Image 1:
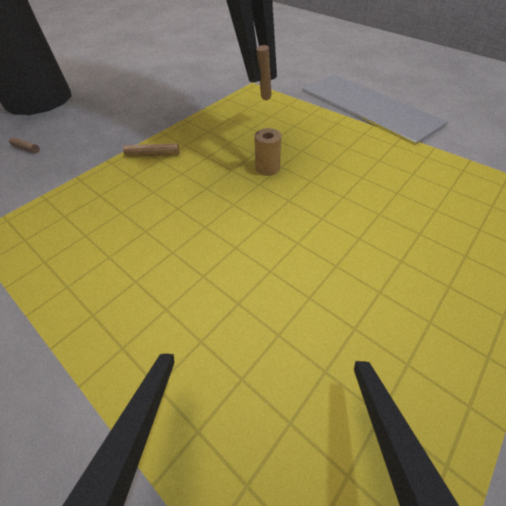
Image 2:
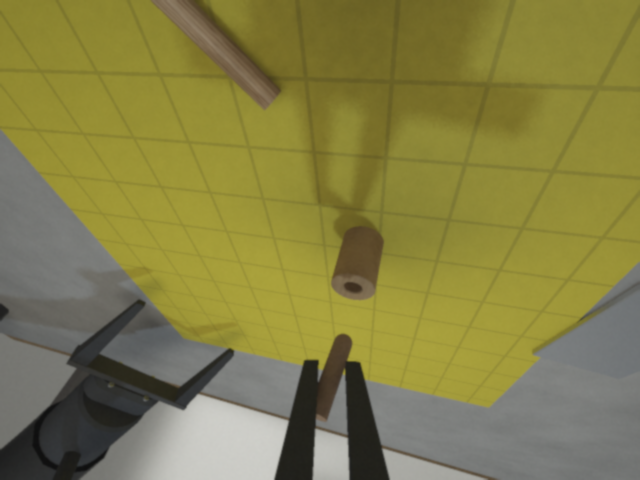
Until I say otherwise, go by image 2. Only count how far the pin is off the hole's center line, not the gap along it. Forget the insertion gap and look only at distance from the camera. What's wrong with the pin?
Too close to the camera.

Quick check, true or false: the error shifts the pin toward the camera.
True

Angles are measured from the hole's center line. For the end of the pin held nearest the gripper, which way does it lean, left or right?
left

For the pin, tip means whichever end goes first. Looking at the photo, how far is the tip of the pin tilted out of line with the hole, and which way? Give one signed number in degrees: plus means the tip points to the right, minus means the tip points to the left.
7°

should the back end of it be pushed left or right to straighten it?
right

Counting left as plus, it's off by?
-1.8 mm
